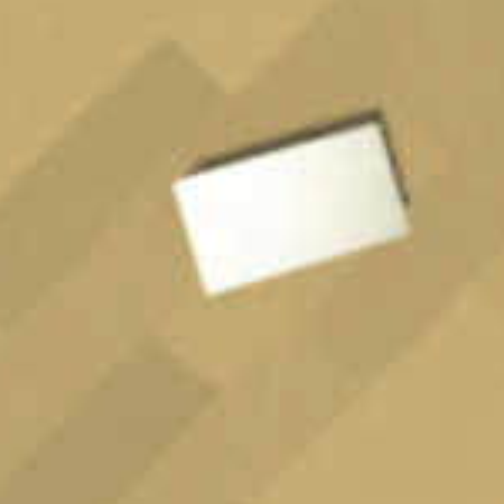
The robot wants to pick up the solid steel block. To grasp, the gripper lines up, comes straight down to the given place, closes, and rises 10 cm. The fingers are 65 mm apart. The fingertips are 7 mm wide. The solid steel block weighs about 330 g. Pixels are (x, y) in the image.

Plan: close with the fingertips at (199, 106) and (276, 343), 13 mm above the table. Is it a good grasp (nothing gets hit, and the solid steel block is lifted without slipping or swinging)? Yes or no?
Yes
